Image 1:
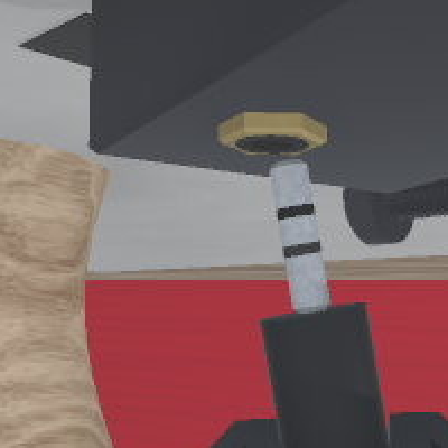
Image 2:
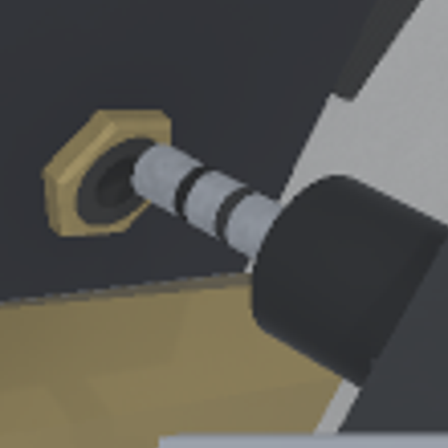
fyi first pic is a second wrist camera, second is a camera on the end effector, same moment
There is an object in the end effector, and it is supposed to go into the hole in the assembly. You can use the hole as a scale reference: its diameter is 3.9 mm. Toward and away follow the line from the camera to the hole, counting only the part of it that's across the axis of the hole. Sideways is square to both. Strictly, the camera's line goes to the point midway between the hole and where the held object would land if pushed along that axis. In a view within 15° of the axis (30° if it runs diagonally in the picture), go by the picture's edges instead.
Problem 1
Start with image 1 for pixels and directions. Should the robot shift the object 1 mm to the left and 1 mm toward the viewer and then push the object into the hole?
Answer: No. Tilt the object's tail end 10° to the left and 6° toward the viewer, pivoting on its tip. Then make that move, and slide it straight in.
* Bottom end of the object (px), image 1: [287, 161]
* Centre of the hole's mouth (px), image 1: [272, 144]
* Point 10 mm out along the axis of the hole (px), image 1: [271, 254]
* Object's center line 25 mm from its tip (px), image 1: [332, 427]
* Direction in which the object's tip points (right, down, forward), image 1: [-0.17, -0.98, -0.06]
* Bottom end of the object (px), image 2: [149, 167]
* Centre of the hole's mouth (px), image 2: [120, 181]
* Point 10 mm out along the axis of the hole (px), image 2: [220, 275]
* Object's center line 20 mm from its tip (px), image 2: [392, 299]
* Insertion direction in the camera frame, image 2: [-0.69, -0.53, 0.49]
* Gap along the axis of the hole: 1 mm
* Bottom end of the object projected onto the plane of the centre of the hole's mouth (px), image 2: [137, 156]
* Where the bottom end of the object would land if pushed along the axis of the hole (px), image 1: [287, 148]
